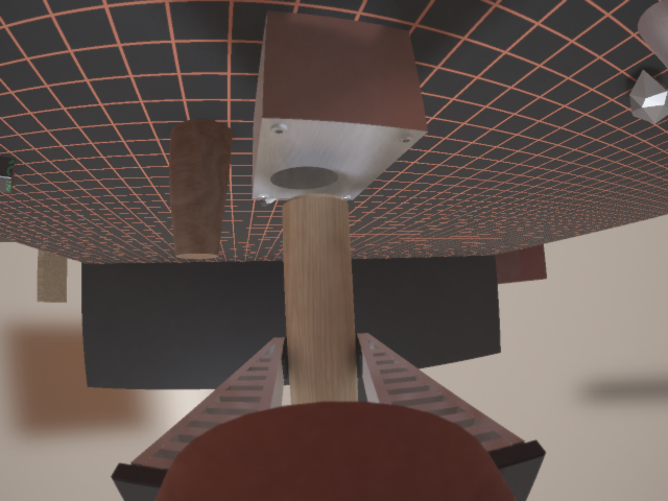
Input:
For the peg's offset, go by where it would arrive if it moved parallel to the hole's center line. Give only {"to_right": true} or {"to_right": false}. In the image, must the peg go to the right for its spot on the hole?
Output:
{"to_right": false}

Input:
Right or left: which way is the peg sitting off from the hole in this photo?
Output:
right

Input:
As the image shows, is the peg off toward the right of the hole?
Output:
Yes
